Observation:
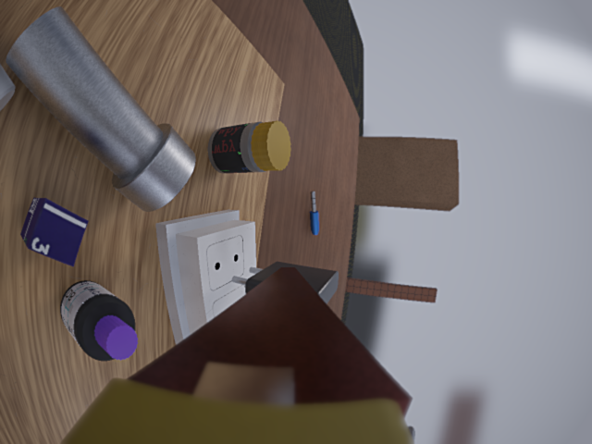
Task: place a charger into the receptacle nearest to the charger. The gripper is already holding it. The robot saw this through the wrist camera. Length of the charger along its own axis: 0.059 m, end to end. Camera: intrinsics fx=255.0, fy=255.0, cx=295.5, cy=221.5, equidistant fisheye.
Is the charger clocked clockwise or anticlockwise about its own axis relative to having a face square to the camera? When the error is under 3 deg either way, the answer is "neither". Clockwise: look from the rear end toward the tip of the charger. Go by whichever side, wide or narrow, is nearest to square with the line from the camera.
Anticlockwise
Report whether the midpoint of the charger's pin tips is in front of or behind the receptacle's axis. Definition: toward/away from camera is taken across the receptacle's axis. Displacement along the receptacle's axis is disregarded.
Behind
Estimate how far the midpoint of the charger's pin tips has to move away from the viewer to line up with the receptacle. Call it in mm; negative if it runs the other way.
-8.8
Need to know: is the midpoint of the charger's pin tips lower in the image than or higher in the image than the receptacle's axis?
Lower
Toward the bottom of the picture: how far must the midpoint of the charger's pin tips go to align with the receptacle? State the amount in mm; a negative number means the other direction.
-5.7
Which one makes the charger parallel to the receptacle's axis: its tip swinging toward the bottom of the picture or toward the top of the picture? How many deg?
Down, 0.5 deg
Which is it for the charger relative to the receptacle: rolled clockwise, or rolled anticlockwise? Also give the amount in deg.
0.0 deg
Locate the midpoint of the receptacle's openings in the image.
[227, 261]
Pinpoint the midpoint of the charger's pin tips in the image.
[242, 274]
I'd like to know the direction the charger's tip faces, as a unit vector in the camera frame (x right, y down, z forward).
[-0.91, -0.09, 0.40]
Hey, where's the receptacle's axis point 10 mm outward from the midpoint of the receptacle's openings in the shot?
[239, 264]
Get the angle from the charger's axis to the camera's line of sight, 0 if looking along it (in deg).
56.1 deg
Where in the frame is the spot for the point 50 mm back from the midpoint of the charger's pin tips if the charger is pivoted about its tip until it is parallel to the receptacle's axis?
[314, 288]
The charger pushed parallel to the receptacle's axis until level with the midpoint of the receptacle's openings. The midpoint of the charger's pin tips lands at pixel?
[233, 272]
